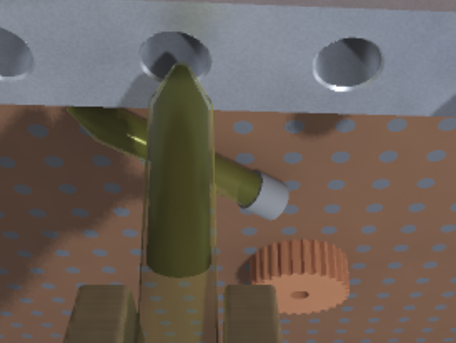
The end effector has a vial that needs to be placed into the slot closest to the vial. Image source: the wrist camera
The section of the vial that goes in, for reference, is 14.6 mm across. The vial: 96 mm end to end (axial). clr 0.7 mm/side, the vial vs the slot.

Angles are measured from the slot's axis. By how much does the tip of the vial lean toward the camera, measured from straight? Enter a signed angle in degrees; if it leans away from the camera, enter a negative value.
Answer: -2°
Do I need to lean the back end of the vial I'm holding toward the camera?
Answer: No.
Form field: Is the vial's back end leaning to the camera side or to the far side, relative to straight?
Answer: The back end leans 2° to the camera side.
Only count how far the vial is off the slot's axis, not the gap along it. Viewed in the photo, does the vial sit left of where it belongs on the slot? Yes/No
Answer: No
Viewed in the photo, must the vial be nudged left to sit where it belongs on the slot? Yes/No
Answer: Yes
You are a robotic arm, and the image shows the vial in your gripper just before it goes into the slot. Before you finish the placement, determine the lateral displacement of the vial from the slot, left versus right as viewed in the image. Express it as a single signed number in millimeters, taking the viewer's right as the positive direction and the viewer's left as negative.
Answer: +1.6 mm
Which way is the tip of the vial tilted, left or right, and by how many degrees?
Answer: Left, 2 degrees
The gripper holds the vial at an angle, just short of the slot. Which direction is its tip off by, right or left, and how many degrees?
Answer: Left, 2 degrees
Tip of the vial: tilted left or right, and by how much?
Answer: Left by 2°
